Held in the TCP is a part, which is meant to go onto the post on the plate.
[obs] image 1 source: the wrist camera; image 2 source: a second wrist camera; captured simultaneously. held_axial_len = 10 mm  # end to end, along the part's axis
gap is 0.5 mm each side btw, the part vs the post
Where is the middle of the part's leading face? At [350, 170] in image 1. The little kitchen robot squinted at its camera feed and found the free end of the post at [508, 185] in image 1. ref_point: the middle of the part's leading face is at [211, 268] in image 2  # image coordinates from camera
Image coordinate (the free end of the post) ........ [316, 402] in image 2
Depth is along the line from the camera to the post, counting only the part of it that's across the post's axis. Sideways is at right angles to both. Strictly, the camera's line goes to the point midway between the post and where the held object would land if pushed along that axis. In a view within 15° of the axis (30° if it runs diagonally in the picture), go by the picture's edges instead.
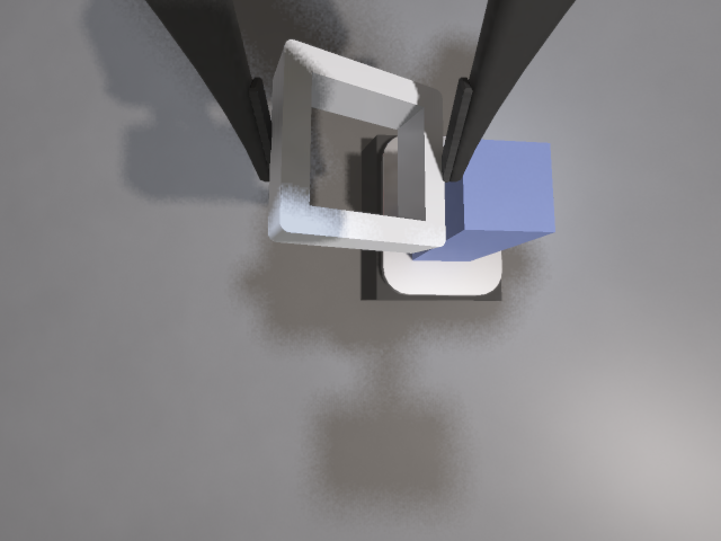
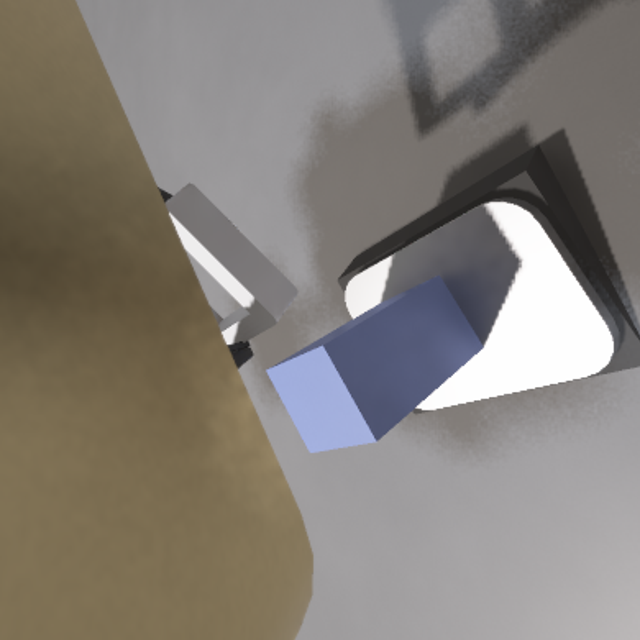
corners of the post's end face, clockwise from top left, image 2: [265, 370], [322, 345], [376, 441], [310, 453]
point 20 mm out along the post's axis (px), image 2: [256, 445]
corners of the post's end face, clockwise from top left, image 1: [461, 138], [550, 143], [555, 232], [464, 229]
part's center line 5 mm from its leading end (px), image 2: [199, 280]
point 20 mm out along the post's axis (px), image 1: [563, 146]
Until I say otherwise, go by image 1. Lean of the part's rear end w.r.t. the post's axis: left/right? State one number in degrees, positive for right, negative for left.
21
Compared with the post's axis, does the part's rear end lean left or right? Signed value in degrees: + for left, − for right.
-21
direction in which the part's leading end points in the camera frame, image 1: [-0.44, 0.09, 0.90]
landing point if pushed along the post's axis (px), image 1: [348, 183]
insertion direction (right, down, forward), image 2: [0.76, -0.30, 0.58]
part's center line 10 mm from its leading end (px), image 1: [371, 151]
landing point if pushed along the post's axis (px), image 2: [234, 259]
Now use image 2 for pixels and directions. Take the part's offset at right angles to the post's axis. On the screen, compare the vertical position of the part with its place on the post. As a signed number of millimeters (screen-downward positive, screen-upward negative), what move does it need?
+39.5 mm
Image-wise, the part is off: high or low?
High
